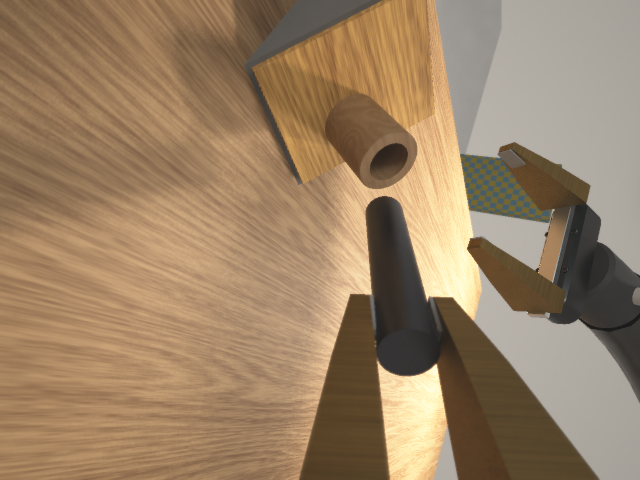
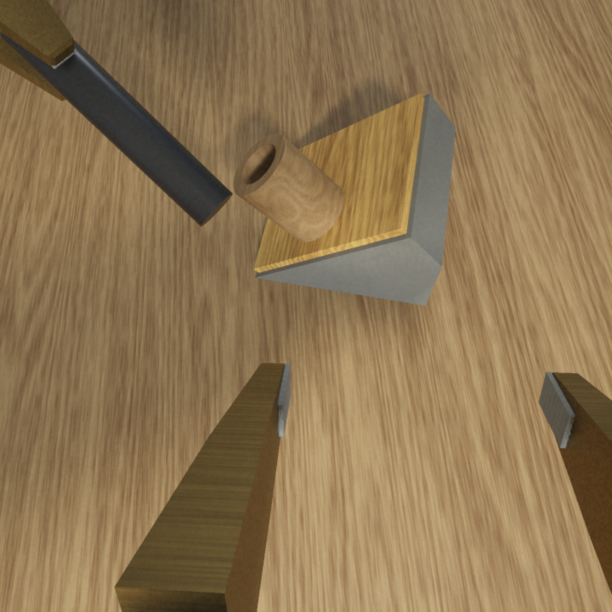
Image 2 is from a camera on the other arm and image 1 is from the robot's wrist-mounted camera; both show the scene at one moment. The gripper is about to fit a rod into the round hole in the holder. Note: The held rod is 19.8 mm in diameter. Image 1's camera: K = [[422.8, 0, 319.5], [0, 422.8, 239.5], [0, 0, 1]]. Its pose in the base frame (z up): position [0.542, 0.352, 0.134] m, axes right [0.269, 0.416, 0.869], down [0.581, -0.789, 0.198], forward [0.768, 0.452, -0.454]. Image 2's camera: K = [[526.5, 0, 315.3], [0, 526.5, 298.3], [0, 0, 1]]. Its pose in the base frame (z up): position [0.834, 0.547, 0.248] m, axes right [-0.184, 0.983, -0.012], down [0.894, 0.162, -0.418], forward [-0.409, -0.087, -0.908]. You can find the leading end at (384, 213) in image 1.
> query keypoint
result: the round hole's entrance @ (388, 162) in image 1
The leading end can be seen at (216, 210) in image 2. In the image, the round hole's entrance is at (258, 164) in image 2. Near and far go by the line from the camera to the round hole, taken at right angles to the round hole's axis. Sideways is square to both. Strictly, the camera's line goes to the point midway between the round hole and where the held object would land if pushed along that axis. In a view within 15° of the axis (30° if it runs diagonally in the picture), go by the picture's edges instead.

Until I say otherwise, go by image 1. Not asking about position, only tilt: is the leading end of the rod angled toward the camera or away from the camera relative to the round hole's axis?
Away
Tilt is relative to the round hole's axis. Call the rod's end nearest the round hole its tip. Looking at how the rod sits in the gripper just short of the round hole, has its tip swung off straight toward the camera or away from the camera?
Its tip has swung 30° away from the camera.
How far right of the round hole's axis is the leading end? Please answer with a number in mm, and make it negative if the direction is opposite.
-18
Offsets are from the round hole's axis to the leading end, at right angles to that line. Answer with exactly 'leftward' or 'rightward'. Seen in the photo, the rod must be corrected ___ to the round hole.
rightward
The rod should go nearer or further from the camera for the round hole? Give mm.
Nearer, 21 mm.
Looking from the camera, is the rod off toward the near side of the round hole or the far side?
Far side
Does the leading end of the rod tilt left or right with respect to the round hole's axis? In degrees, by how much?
Right, 10 degrees
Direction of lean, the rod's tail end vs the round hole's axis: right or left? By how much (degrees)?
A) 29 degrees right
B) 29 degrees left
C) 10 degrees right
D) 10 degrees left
D
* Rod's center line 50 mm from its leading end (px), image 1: (392, 262)
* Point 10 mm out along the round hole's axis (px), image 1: (399, 173)
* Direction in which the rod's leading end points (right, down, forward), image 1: [0.06, -0.48, 0.88]
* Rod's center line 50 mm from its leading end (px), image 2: (127, 124)
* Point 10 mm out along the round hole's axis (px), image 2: (241, 150)
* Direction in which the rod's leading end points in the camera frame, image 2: [0.71, 0.68, 0.16]
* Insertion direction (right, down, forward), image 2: [0.64, 0.42, 0.64]
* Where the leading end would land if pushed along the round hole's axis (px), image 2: (228, 218)
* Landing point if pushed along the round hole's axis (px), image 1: (378, 205)
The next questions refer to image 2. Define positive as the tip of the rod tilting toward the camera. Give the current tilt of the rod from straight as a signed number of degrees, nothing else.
31
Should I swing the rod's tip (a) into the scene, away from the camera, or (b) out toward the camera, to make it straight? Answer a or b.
a
